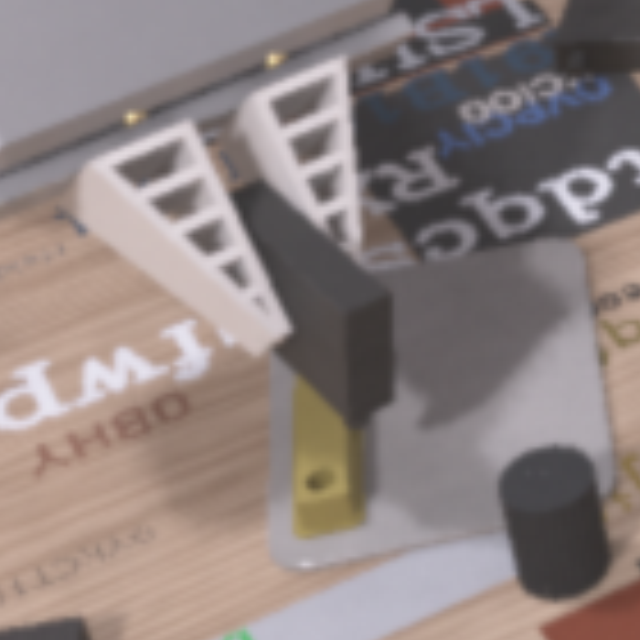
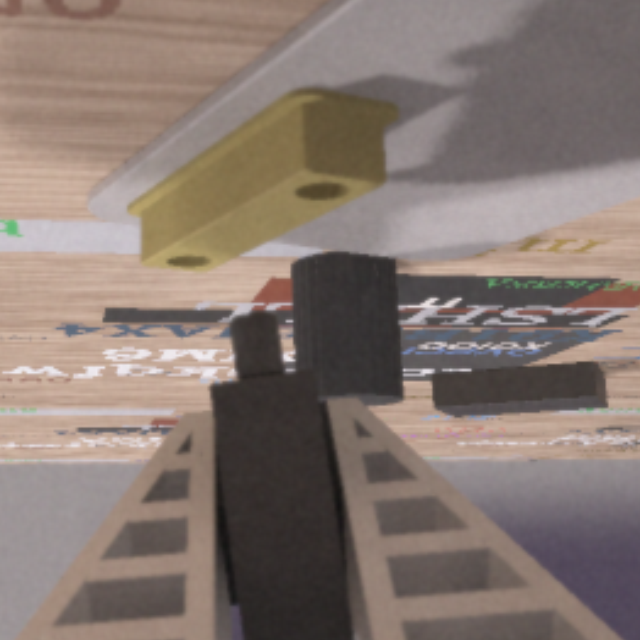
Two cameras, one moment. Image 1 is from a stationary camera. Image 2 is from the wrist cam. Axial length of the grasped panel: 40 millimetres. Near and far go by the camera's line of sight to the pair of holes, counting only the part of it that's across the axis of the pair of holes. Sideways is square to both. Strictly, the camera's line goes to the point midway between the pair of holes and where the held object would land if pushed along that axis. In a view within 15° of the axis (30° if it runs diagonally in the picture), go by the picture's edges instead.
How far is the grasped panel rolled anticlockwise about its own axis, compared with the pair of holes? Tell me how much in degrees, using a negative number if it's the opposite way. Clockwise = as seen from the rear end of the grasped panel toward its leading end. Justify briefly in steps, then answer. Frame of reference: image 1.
Across its leading end, its midline runs from [299, 384] to [321, 374]
Matched to the pair of holes, that would run from [297, 381] to [323, 378]
So it's rolled about 31° anticlockwise
Answer: 31

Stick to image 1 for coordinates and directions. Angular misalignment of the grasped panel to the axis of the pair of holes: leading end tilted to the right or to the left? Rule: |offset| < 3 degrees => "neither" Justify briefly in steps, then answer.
Leading end at [310, 379]
30 mm back along its center line: [304, 279]
If it were straight, that would be at [284, 280]
The difference has a component of 19.8 px to the right
At about 4.75 px/mm, that's 19.8 / 4.75 = 4.2 mm
Its rear end leans asin(4.2 / 30) = 8° that way, so its leading end points to the left
Answer: left

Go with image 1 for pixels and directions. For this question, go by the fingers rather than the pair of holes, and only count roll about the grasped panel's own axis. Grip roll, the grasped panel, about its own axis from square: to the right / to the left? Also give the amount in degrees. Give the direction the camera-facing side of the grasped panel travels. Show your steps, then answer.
Across its leading end, its midline runs from [299, 384] to [321, 374]
Square in the fingers, that would run from [299, 384] to [321, 374]
So it's rolled about 0°
Answer: 0 degrees

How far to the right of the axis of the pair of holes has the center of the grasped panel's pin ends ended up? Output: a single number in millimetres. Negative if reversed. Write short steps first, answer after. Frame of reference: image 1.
Leading end at [310, 379], pair of holes at [320, 425]
Gap along the axis ≈ 14.1 mm
Pushed straight in, it lands at [322, 424]
Its miss has a component of 2.3 px to the right
Scale that way ≈ 4.57 px/mm
Offset = 2.3 / 4.57 = 0.5 mm
Answer: 0.5
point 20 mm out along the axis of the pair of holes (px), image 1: [303, 361]
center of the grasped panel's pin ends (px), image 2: [254, 330]
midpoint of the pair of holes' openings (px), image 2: [248, 230]
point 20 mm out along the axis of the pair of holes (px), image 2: [252, 373]
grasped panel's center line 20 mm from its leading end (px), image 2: [276, 478]
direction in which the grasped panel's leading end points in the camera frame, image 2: [-0.14, -0.98, 0.17]
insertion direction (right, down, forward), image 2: [-0.02, -0.97, 0.25]
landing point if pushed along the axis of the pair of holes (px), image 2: [252, 230]
